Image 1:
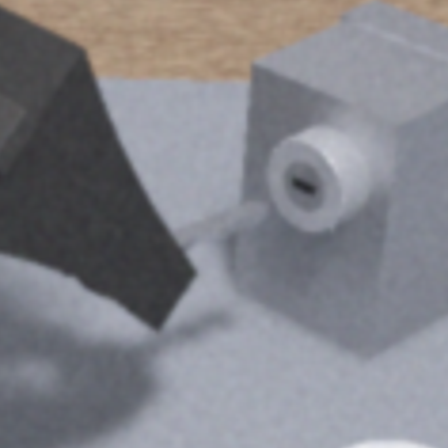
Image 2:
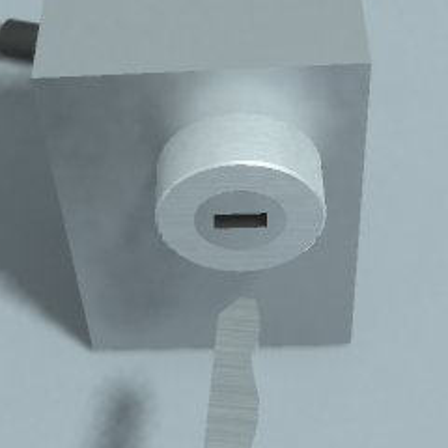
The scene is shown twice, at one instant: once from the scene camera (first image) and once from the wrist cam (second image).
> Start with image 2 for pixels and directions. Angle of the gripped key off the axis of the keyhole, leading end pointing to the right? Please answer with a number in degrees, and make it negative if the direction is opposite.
6
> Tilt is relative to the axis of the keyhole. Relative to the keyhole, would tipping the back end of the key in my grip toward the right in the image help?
Yes
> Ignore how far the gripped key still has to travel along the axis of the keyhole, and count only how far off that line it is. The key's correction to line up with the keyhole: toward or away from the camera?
Toward
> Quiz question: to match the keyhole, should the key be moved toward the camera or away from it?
Toward it
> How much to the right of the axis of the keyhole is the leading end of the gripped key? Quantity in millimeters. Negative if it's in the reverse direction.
0.6
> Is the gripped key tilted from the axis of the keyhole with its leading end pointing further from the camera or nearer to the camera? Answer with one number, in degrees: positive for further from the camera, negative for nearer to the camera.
0
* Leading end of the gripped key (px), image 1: [266, 209]
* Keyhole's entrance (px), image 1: [304, 186]
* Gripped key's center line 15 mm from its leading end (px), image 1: [218, 228]
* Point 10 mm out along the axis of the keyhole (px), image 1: [276, 200]
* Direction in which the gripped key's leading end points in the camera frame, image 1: [0.84, -0.34, 0.42]
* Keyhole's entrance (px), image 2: [240, 220]
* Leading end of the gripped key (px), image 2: [247, 304]
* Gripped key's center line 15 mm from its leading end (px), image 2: [238, 403]
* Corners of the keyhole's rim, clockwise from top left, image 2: [213, 214], [266, 212], [267, 226], [214, 228]
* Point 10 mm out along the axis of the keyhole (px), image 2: [242, 277]
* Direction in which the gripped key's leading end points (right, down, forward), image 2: [0.13, -0.72, 0.68]
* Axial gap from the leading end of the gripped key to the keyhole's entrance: 13.9 mm
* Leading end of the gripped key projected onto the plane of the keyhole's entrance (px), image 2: [244, 223]
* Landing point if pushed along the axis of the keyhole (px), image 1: [305, 190]
